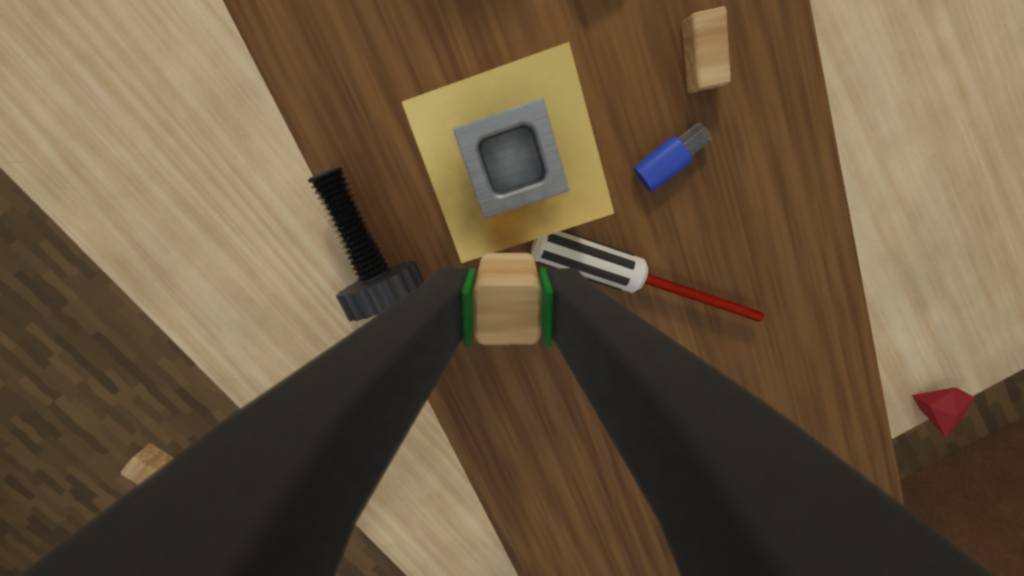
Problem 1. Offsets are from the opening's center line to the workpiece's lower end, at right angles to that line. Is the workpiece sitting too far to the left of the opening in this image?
Yes
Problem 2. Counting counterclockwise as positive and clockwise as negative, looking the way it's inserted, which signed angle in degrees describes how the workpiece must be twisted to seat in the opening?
18°
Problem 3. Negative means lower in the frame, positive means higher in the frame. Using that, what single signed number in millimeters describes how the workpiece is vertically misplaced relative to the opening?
-38.5 mm
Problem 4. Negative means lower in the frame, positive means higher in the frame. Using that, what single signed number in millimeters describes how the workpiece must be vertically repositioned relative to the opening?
+38.5 mm
